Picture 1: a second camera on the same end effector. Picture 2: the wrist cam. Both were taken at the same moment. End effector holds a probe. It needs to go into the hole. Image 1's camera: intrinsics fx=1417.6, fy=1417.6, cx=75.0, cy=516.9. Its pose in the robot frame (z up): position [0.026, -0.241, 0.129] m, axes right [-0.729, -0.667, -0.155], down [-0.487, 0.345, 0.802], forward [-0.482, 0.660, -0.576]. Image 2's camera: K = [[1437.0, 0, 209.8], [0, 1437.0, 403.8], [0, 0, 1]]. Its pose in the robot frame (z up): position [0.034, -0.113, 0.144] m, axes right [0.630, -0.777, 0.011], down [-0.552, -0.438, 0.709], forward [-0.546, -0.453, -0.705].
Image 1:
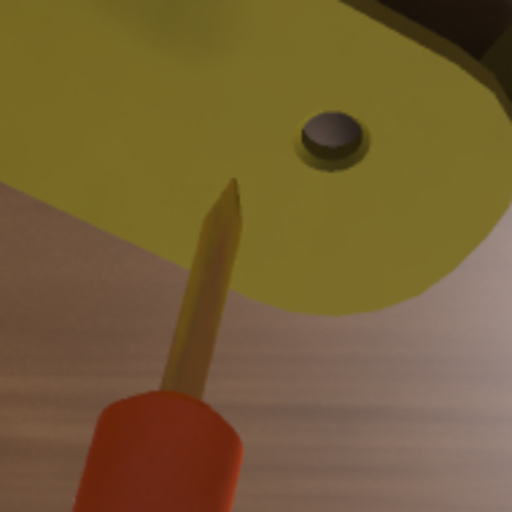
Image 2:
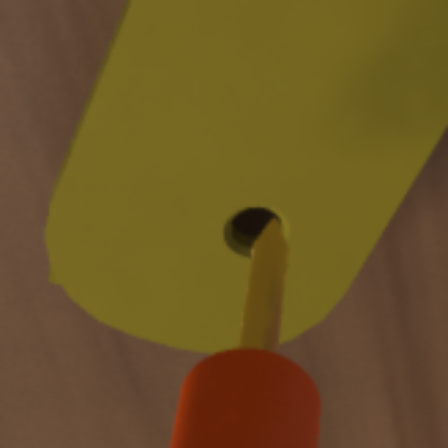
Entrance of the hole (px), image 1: [331, 141]
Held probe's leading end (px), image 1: [234, 180]
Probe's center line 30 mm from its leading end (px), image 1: [166, 452]
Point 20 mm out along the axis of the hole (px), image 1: [319, 290]
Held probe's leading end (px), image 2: [274, 220]
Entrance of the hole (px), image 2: [256, 232]
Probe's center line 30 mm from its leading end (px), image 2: [249, 412]
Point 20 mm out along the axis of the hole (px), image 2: [263, 356]
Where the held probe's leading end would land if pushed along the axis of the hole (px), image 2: [271, 167]
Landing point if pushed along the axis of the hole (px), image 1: [242, 116]
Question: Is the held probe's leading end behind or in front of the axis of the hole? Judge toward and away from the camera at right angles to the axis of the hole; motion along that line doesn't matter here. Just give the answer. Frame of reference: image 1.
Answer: In front
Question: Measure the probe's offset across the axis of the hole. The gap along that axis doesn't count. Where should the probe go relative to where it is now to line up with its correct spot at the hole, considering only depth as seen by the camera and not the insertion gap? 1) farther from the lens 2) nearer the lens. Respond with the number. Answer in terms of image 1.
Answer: 1
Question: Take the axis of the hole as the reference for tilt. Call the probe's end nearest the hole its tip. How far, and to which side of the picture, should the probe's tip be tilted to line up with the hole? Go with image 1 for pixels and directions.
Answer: 5° to the left
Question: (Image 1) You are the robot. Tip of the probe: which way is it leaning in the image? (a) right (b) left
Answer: a
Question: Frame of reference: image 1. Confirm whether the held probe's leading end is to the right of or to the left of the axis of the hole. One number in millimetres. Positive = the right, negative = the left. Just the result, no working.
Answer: -8.6
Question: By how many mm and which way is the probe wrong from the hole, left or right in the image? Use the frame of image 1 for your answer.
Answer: 8.6 mm left
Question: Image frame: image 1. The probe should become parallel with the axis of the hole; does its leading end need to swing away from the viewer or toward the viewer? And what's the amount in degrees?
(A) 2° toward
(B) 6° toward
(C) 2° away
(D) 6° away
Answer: D
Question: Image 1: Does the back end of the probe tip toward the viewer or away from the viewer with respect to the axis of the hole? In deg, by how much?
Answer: Away, 6°
